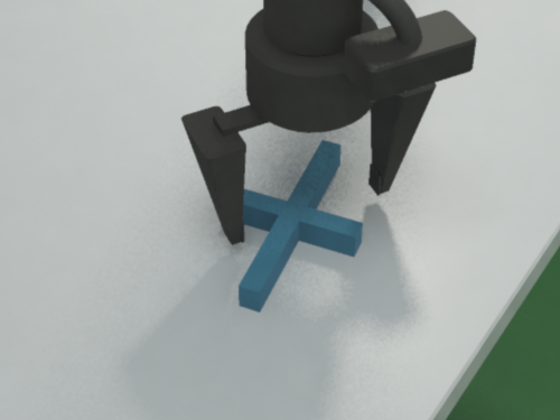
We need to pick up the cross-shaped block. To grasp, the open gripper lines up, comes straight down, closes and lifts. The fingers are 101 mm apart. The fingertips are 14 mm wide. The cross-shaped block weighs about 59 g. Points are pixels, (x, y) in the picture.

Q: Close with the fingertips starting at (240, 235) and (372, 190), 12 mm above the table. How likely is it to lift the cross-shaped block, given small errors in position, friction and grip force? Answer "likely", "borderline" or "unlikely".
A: likely
